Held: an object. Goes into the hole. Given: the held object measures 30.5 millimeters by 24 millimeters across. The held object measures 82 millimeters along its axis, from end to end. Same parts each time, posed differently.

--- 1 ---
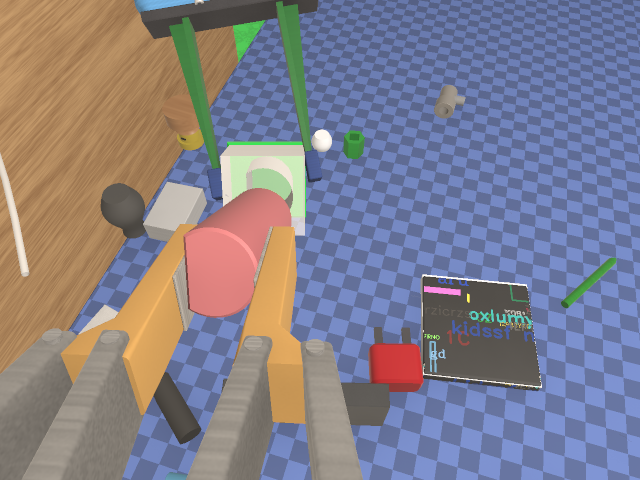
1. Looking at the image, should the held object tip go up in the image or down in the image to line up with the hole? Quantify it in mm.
3 mm up

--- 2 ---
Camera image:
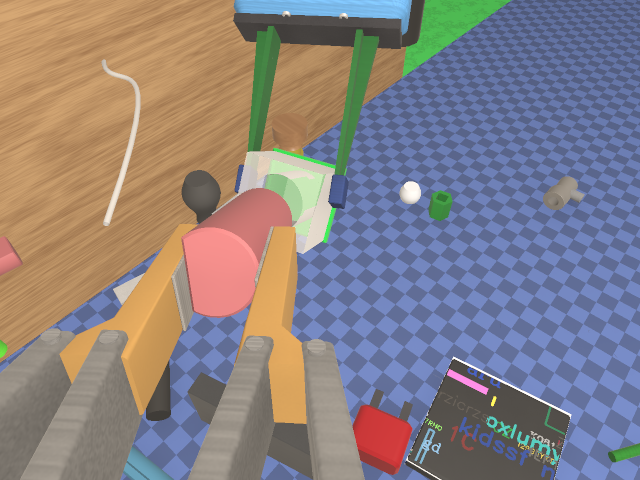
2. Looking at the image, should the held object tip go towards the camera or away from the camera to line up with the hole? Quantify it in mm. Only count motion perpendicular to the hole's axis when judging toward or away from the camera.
3 mm away

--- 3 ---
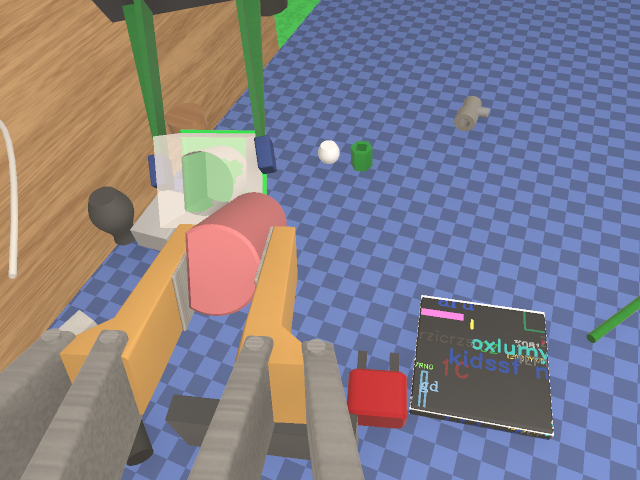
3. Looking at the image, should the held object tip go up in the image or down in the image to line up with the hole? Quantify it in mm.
18 mm up

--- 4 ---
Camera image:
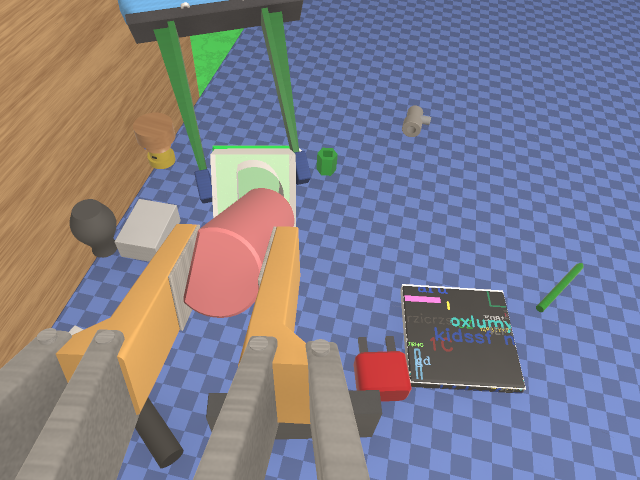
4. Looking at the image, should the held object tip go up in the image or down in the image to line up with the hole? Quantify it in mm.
6 mm up

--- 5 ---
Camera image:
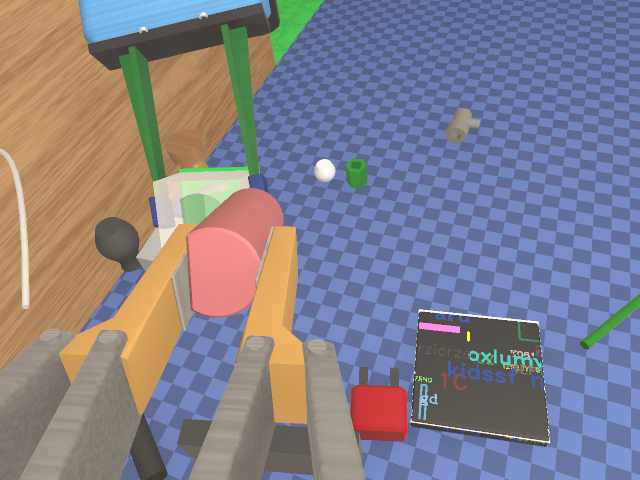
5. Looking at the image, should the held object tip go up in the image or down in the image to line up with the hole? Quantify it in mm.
5 mm down

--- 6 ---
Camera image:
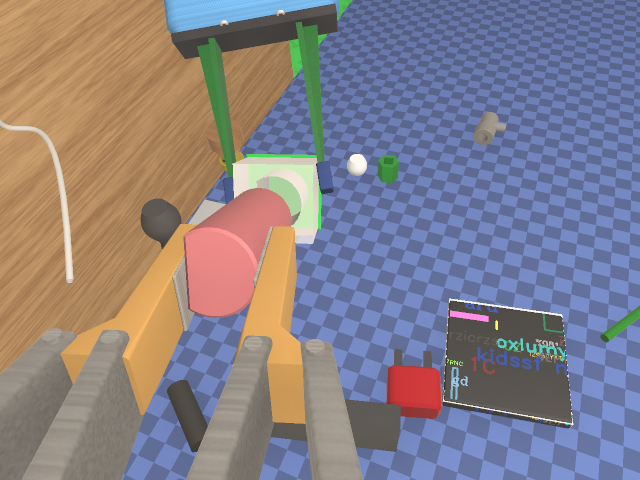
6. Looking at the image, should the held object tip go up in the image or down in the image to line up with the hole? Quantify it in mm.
0 mm
